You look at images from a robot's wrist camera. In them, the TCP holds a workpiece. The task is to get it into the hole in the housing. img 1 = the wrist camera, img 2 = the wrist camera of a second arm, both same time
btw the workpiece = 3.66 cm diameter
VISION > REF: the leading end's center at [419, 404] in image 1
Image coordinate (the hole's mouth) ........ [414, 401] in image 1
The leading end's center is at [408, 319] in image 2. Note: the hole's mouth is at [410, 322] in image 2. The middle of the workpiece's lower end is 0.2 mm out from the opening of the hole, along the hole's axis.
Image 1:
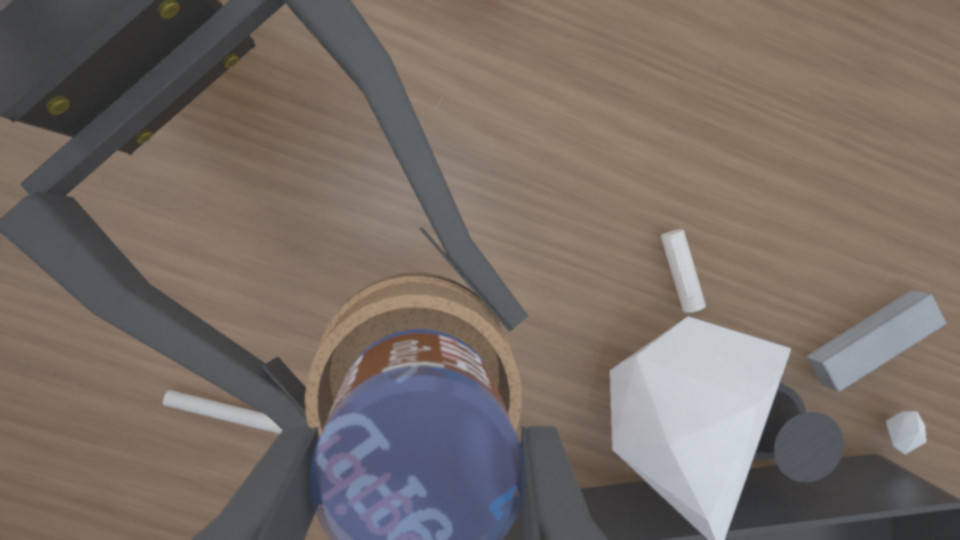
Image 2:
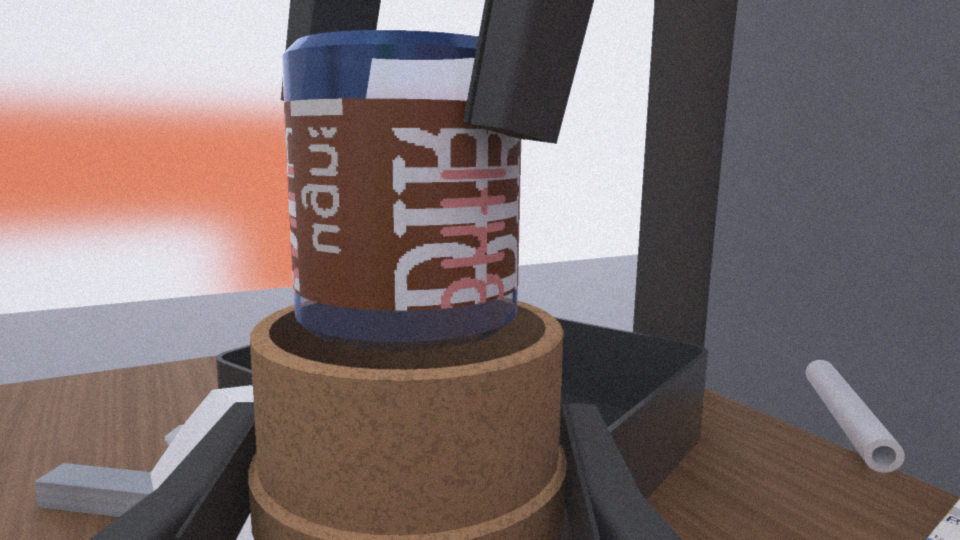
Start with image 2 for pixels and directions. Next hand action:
It's lined up and straight, so slide it straight in.
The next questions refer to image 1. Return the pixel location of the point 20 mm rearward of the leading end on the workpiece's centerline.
[419, 434]
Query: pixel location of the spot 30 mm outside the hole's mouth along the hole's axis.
[414, 451]
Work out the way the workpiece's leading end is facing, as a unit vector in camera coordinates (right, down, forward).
[-0.09, -0.11, 0.99]
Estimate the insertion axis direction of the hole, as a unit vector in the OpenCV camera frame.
[-0.09, -0.12, 0.99]
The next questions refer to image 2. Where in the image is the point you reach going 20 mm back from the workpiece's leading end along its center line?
[406, 200]
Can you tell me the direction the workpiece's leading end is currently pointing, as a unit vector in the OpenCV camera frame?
[-0.01, 0.98, 0.20]
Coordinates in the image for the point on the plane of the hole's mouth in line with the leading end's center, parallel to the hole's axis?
[408, 321]
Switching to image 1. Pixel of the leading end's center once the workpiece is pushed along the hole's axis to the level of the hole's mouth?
[419, 403]
